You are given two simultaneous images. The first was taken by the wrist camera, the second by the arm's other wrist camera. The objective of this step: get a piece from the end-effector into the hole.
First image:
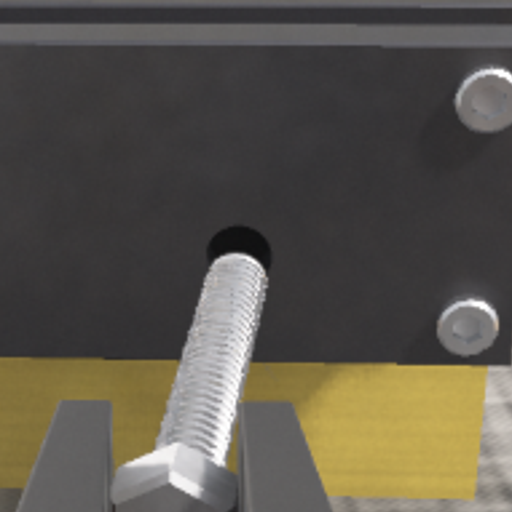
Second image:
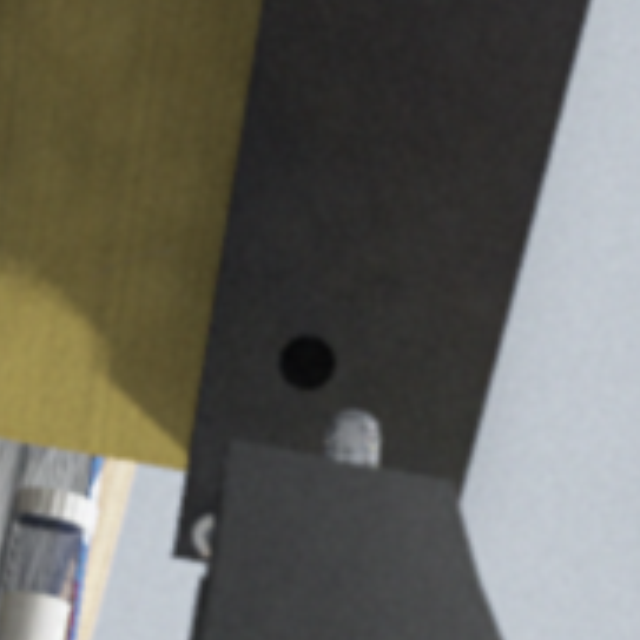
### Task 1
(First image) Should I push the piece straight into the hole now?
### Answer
Not yet. Tilt the piece's rear end 4° right and 3° toward the camera, pivoting on its tip. Shift the piece 6.1 mm away from the camera. Then slide it straight in.
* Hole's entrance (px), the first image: [238, 257]
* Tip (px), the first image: [236, 280]
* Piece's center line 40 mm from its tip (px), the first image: [178, 503]
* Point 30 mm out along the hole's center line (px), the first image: [228, 379]
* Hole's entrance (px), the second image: [306, 362]
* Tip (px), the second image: [353, 434]
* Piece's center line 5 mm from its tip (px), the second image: [351, 447]
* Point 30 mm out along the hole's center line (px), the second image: [298, 451]
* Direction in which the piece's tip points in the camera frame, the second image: [0.06, -0.38, 0.92]
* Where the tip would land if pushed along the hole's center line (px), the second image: [353, 375]
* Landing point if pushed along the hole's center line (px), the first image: [243, 204]
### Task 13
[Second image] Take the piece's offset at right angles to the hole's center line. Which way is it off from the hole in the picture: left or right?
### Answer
Right
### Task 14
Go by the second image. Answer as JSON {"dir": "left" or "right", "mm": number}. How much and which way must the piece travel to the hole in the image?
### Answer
{"dir": "left", "mm": 5.9}
